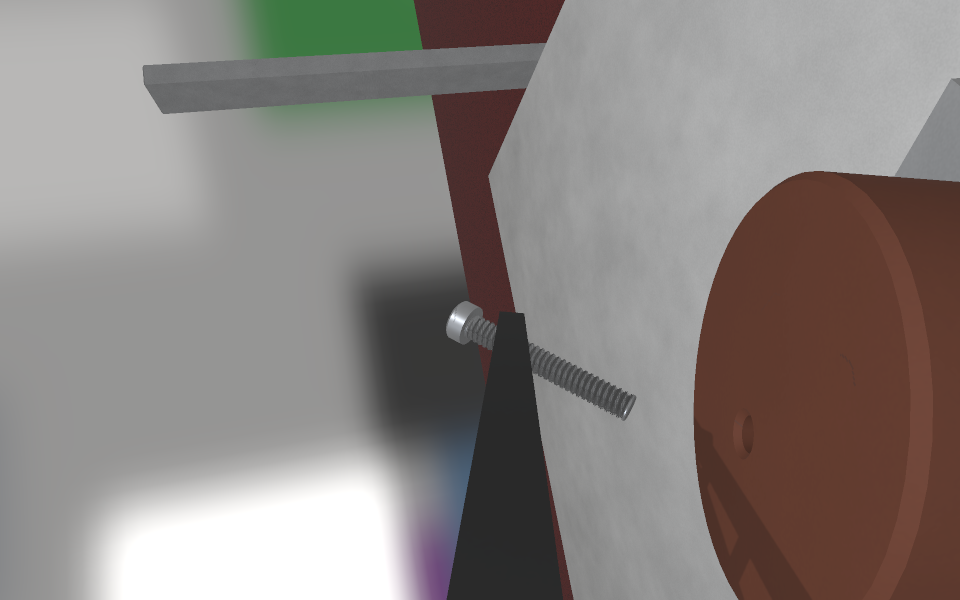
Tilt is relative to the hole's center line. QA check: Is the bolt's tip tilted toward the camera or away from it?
The tip is tilted 18° toward the camera.
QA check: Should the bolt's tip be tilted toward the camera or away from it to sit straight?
The tip should be tilted 18° away from the camera.
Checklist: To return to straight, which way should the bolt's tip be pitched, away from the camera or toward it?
The tip should be pitched 18° away from the camera.
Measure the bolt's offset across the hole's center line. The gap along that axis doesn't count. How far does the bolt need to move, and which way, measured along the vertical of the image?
2.8 mm toward the bottom
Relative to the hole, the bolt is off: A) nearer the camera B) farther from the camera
B
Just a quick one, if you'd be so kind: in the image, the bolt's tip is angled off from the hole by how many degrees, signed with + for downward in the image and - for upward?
+23°
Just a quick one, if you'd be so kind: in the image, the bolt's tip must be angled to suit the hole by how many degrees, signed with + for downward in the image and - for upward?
-23°
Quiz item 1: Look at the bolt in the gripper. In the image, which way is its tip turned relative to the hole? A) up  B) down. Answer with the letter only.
B
